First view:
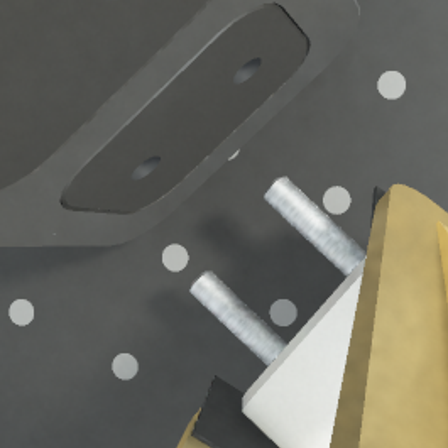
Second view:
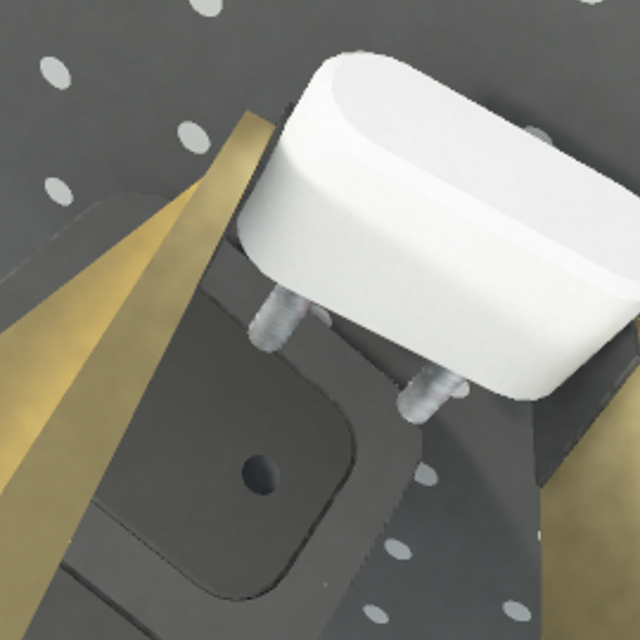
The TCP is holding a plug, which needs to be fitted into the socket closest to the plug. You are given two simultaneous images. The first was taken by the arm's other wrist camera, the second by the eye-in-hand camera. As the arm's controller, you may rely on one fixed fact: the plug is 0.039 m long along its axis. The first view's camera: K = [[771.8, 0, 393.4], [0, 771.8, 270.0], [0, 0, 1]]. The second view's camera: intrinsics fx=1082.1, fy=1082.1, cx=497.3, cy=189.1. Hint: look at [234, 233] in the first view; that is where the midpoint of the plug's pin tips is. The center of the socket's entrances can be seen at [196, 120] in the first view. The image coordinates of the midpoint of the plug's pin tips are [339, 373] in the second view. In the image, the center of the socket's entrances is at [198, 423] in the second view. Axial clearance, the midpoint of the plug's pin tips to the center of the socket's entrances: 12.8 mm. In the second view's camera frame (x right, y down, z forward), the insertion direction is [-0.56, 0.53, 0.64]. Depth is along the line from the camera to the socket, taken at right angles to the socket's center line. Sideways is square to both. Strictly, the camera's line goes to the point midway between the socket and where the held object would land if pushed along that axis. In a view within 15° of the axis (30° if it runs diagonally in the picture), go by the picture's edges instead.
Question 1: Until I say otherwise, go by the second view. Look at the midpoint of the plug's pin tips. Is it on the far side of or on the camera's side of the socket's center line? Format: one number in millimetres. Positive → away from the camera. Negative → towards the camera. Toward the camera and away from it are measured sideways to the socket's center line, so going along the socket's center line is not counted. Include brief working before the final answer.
The second view: tip at [339, 373], socket at [198, 423]
The first view: tip at [234, 233], socket at [196, 120]
Let g be the gap along the axis, d the offset away from the second view's camera, and s the offset downward in the second view
s ≈ 7.2 mm
In the second view it looks 14.5 mm out along the axis: 0.52 g + 0.86 d - 0.04 s = 14.5
In the first view it looks 15.4 mm out along the axis: 0.94 g + 0.34 d + 0.01 s = 15.4
Solving: g = 12.9 mm, d = 9.4 mm
Answer: 9.4
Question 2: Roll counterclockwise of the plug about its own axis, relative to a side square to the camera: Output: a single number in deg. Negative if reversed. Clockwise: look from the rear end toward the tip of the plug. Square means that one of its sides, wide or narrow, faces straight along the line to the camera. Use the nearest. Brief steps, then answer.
Across its tip, its midline runs from [248, 328] to [427, 415]
Square to the camera, that would run from [261, 309] to [418, 436]
So it's rolled about 16° counterclockwise
Answer: 16
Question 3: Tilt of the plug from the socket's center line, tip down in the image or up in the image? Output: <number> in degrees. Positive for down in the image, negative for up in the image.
5
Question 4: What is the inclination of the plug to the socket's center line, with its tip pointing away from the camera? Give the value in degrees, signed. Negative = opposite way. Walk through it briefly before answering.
Tip at [339, 373]
30 mm back along its center line: [461, 224]
If it were straight, that would be at [483, 243]
The difference has a component of 1.3 px towards the camera
At about 6.95 px/mm, that's 1.3 / 6.95 = 0.2 mm
Its rear end leans asin(0.2 / 30) = 0° that way
Answer: 0
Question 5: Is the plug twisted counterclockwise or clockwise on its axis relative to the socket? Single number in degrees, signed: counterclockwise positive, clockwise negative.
13
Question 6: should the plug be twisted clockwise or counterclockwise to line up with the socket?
clockwise
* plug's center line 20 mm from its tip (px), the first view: [334, 328]
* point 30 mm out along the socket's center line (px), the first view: [344, 288]
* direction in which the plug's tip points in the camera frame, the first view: [-0.73, -0.68, 0.05]
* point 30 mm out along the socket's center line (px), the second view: [314, 303]
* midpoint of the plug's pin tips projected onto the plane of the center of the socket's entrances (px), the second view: [291, 417]
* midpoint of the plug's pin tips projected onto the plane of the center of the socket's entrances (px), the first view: [176, 168]
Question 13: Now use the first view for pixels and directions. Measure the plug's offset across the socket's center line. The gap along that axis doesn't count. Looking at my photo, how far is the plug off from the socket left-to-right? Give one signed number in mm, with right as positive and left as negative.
-6.4 mm
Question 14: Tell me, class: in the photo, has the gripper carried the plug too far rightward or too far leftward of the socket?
It has carried it too far leftward.
